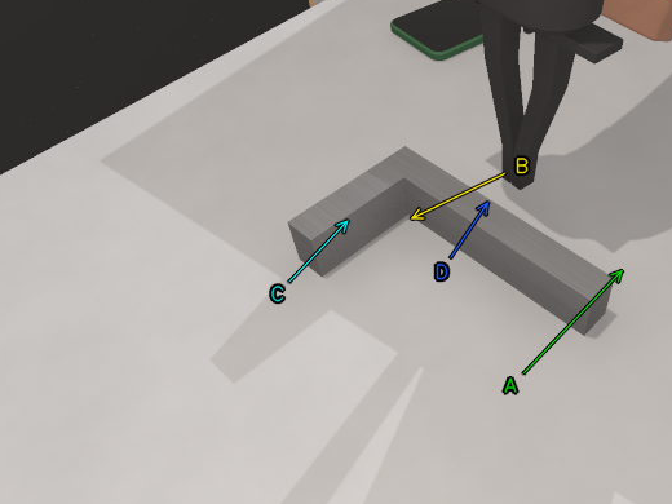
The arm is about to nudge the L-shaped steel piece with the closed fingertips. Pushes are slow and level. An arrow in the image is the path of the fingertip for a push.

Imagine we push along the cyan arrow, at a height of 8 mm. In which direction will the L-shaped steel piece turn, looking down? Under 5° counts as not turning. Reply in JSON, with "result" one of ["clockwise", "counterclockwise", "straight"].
{"result": "clockwise"}
